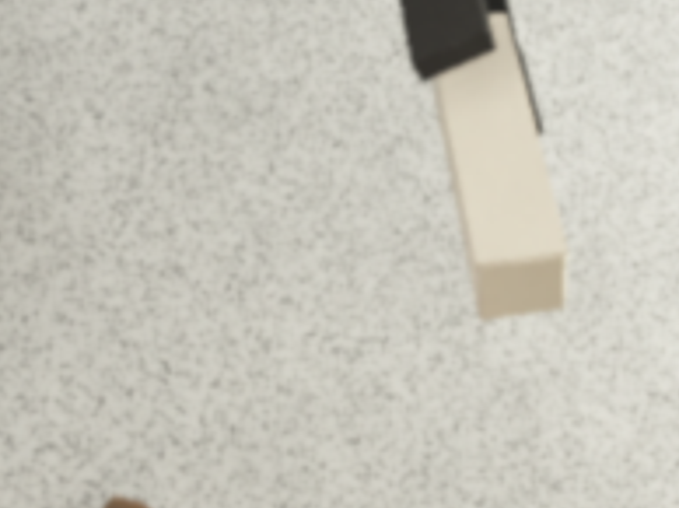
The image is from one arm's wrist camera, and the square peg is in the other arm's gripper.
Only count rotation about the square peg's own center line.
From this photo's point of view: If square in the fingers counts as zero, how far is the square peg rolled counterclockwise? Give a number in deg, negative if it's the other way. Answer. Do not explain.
-22
